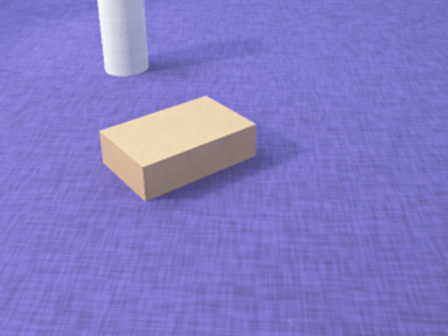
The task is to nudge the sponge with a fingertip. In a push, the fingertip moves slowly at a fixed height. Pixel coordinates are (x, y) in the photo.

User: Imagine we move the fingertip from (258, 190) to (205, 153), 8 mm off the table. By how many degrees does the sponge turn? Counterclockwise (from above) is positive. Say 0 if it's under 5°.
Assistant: 19

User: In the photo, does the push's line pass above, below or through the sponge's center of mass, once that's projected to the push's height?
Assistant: Above it
